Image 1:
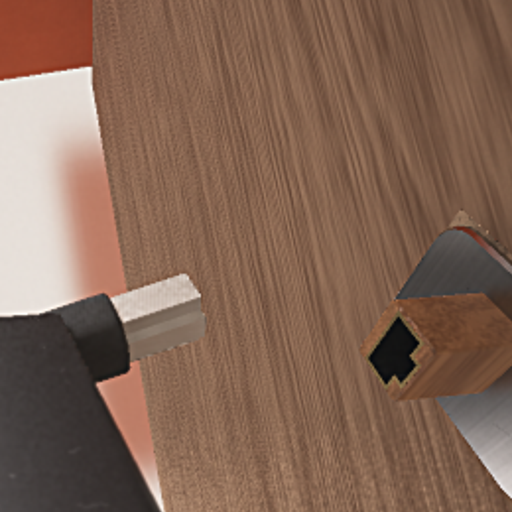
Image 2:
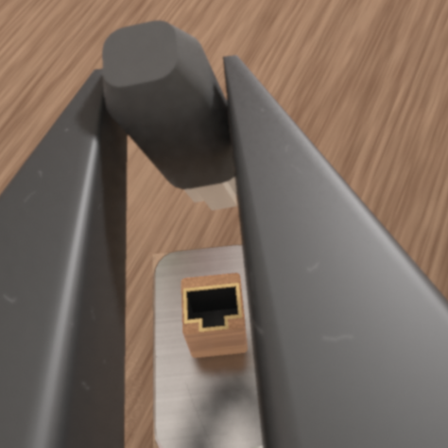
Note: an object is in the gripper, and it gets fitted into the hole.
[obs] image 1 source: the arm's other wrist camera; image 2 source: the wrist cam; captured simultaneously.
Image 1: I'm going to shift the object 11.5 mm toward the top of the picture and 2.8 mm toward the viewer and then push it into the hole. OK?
No. That move goes the wrong way. Swing the object's back end 14 degrees toward the top of the picture, pivoting on its tip. Shift the object 11.5 mm toward the bottom of the picture and 2.8 mm toward the viewer. Then push it straight in.
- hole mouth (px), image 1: (392, 351)
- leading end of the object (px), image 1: (193, 306)
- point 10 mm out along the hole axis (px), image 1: (340, 356)
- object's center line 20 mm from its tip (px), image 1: (92, 340)
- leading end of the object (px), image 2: (221, 182)
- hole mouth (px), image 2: (212, 302)
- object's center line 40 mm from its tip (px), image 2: (158, 83)
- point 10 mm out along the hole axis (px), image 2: (208, 286)
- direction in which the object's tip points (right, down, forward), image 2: [0.20, 0.45, 0.87]
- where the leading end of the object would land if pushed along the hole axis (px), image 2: (232, 258)
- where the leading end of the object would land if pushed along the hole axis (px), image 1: (377, 291)
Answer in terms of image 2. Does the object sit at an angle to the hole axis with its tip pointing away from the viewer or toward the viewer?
away
